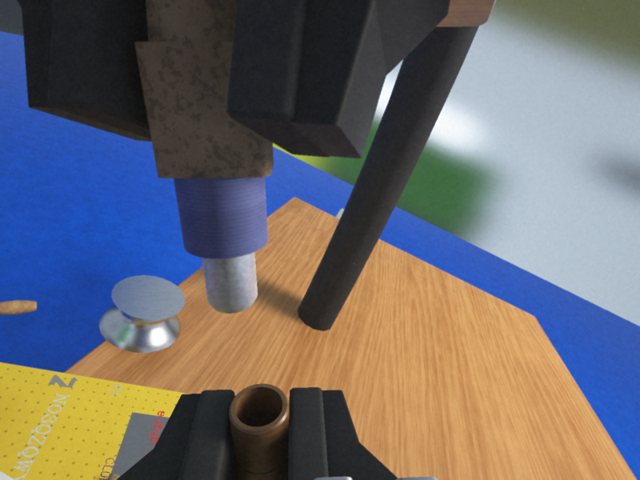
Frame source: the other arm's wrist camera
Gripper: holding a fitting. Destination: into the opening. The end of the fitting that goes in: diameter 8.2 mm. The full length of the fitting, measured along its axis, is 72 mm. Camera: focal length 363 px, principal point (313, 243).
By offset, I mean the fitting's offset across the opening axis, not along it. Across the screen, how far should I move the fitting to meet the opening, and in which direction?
2.9 mm to the right
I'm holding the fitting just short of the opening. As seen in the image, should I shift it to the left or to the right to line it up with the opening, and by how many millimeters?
To the right, 2.9 mm
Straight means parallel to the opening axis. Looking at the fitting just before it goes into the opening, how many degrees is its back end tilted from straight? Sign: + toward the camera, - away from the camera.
-3°
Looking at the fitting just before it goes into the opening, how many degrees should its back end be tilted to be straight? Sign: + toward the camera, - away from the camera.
+3°
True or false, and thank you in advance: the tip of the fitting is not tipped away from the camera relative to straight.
True
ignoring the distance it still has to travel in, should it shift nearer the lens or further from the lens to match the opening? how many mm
nearer the lens, 0.9 mm
